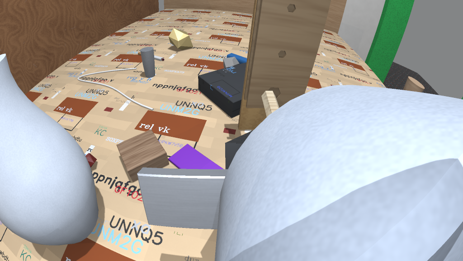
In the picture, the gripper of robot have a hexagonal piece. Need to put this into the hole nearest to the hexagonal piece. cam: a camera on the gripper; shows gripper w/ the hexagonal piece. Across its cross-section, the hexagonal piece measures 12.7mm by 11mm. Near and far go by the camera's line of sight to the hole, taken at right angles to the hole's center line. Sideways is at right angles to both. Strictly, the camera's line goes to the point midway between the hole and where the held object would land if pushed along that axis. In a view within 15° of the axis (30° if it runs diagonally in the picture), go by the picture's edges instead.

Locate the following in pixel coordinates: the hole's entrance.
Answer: (273, 93)
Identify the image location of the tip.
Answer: (268, 95)
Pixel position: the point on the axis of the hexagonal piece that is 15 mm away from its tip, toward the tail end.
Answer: (271, 106)
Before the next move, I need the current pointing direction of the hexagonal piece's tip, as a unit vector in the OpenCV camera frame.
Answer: [-0.03, -0.70, 0.72]
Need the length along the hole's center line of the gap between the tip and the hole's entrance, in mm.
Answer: 2.4
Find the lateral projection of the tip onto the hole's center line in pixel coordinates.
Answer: (273, 95)
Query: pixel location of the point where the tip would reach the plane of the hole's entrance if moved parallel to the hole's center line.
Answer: (267, 94)
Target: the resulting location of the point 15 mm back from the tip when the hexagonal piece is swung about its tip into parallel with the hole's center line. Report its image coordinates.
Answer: (272, 106)
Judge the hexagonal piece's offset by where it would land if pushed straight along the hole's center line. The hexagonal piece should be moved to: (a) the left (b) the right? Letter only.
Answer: b
